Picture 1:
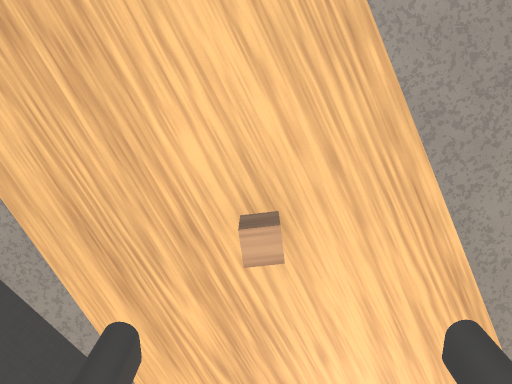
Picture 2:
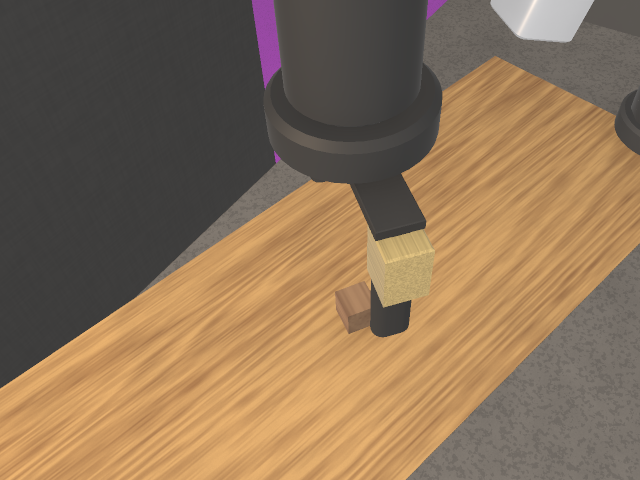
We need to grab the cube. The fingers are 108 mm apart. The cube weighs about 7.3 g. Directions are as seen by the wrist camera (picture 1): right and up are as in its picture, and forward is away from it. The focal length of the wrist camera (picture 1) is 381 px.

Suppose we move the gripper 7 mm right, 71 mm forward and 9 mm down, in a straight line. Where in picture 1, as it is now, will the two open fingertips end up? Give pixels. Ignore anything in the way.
[193, 310] and [392, 308]

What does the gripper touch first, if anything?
Nothing

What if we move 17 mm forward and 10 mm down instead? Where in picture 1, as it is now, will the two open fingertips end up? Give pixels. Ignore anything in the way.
[153, 353] and [422, 351]

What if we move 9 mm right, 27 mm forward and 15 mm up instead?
[179, 285] and [431, 284]

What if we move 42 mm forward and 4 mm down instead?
[168, 316] and [398, 315]

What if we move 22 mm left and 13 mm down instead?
[80, 381] and [380, 380]

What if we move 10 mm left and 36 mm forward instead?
[143, 313] and [382, 312]

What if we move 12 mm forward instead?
[150, 333] and [427, 332]
